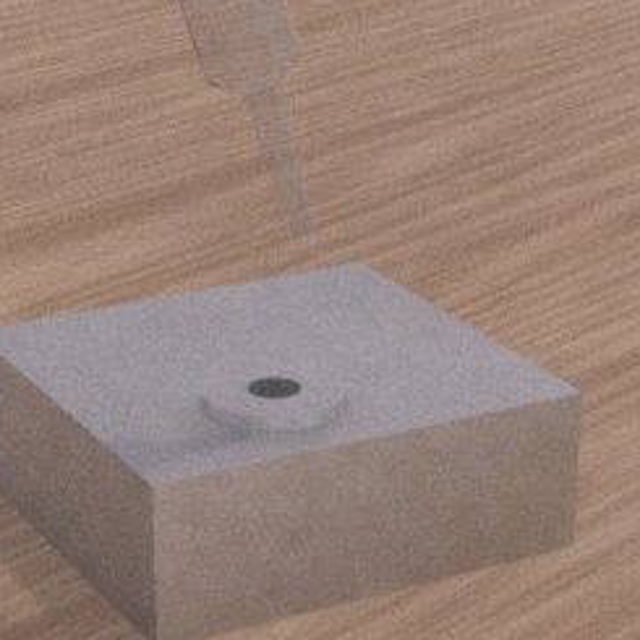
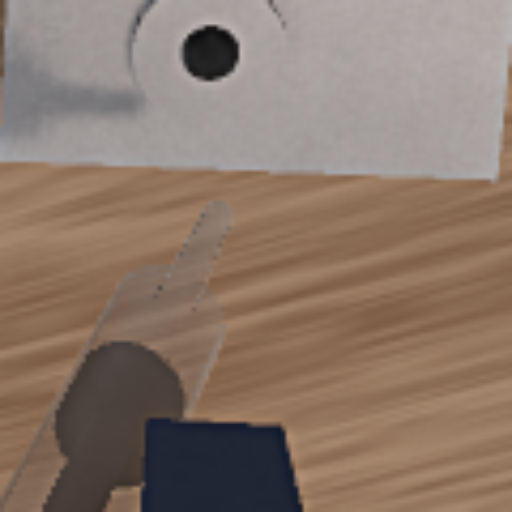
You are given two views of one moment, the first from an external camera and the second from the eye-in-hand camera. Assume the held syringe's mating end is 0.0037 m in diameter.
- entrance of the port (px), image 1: [274, 387]
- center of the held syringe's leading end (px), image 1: [303, 229]
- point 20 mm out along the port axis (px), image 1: [273, 217]
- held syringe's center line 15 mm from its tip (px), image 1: [264, 103]
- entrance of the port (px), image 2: [210, 53]
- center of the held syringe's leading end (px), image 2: [219, 213]
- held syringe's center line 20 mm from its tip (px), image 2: [166, 320]
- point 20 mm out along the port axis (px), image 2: [225, 142]
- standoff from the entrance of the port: 20.8 mm
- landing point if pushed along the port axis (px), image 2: [204, 115]
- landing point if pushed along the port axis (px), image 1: [303, 409]
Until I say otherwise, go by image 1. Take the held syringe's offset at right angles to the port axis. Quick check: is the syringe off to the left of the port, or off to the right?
It's off to the right.
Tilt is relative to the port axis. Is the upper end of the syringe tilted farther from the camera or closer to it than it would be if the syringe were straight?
closer
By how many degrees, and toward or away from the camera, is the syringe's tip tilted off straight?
9 degrees, away from the camera.
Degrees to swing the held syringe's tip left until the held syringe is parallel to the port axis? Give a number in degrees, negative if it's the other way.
16
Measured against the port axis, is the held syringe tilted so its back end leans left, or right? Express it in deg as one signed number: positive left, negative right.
16
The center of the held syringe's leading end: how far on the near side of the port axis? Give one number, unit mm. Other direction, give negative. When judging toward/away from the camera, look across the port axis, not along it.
6.4
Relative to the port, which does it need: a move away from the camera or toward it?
away
